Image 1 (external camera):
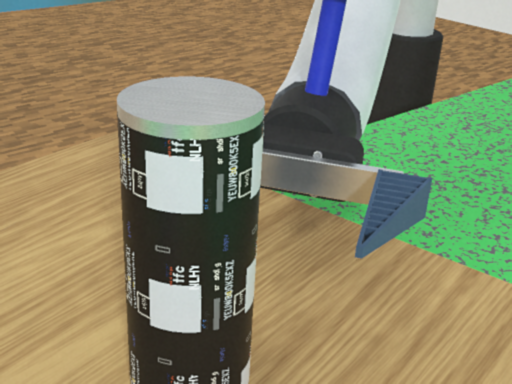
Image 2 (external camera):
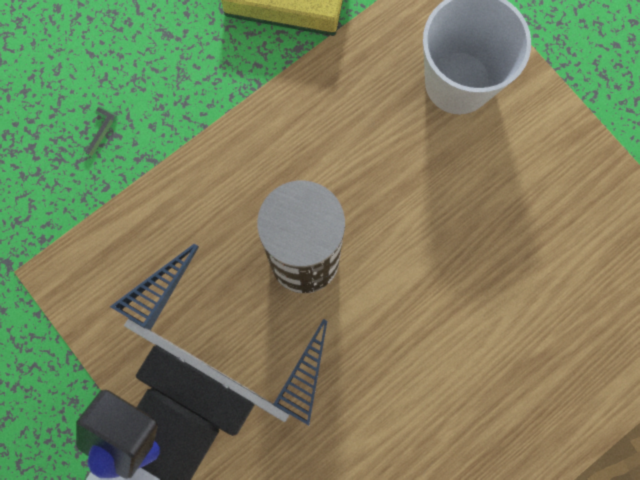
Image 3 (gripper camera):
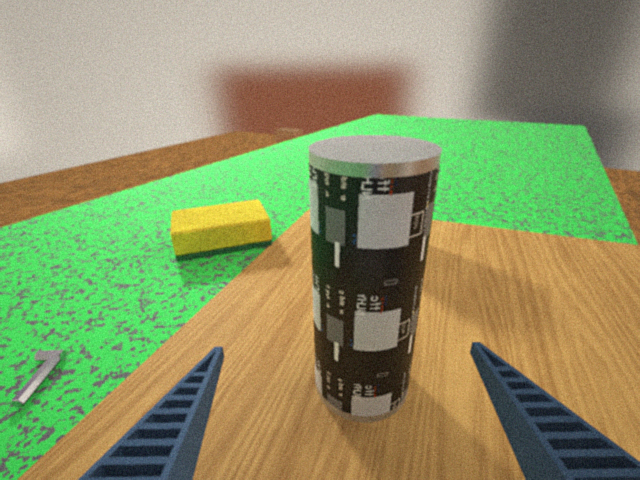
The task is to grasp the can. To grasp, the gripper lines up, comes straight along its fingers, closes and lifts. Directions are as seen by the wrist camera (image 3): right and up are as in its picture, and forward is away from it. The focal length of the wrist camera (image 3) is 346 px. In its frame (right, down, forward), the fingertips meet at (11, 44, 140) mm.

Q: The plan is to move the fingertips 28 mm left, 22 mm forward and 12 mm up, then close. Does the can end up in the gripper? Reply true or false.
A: false

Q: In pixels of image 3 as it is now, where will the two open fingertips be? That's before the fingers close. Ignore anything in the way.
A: (177, 309) and (390, 306)

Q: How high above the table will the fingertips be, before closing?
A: 63 mm
